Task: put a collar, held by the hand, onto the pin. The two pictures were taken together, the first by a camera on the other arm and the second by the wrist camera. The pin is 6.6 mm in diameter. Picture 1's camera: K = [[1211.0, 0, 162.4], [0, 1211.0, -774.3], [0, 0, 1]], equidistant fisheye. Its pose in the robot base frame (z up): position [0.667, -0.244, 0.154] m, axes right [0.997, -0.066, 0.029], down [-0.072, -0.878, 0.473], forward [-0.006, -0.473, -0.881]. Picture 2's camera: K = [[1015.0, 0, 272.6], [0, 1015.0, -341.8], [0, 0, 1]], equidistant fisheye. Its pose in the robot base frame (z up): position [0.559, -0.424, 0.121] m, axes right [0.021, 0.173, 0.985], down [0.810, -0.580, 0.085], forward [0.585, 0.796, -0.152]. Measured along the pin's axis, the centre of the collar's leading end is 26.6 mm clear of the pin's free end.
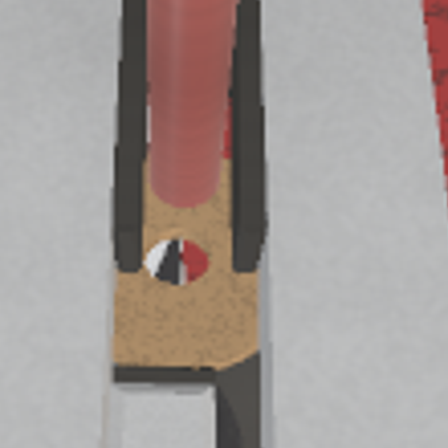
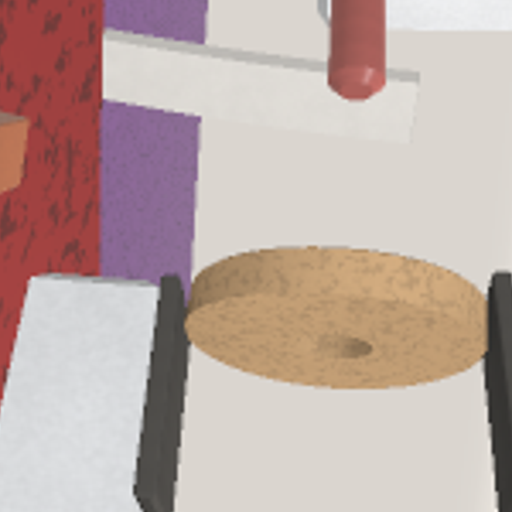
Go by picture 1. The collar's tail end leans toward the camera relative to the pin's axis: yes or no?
No

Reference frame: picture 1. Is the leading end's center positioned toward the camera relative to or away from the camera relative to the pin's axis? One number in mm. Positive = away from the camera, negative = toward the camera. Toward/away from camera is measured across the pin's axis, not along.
1.2

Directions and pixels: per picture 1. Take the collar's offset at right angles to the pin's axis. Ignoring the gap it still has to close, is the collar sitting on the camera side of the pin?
No
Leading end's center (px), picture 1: [177, 256]
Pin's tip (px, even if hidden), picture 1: [184, 183]
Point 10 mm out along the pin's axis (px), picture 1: [182, 217]
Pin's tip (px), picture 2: [356, 92]
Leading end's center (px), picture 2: [338, 304]
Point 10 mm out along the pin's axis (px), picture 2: [354, 166]
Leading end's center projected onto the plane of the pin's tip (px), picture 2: [345, 90]
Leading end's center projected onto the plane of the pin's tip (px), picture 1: [180, 173]

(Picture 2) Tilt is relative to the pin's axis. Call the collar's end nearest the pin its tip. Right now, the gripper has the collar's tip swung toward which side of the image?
Right
